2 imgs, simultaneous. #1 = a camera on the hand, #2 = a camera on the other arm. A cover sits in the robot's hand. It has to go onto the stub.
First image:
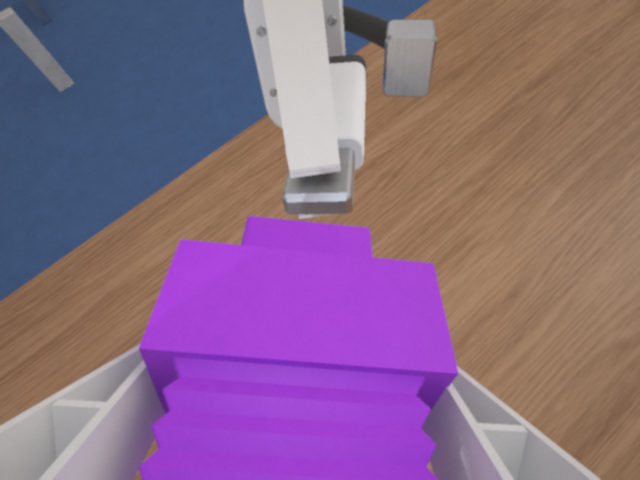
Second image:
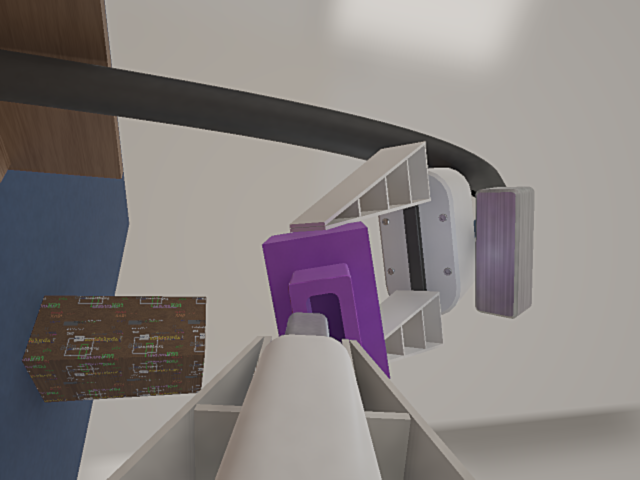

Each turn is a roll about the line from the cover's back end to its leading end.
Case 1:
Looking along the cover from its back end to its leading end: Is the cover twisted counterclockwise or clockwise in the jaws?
Clockwise

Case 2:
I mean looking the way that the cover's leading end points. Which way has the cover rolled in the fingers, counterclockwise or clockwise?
Clockwise

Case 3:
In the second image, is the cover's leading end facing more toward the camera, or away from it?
Toward
